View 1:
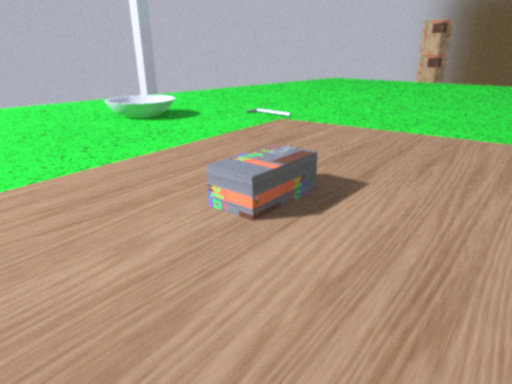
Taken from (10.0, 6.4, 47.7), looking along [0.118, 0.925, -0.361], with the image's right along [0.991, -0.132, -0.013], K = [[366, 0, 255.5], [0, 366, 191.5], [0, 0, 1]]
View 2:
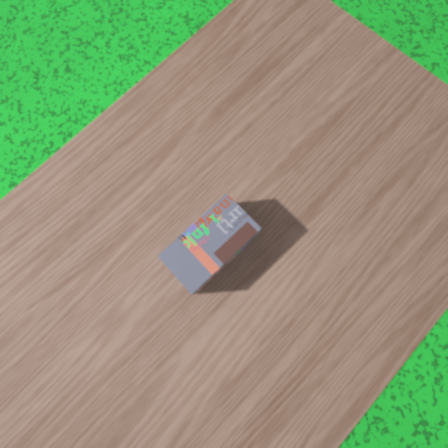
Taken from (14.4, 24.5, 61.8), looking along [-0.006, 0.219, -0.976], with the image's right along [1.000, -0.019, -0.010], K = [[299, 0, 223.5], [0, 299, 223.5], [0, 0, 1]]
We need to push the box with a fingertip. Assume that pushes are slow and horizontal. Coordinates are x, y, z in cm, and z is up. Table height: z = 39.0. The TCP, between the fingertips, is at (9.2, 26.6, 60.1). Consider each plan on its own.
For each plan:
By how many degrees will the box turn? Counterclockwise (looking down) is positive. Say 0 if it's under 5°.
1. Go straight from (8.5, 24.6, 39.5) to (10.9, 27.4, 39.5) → -16
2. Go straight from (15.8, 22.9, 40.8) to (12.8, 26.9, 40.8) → -23
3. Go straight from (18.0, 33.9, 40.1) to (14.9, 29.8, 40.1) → 0
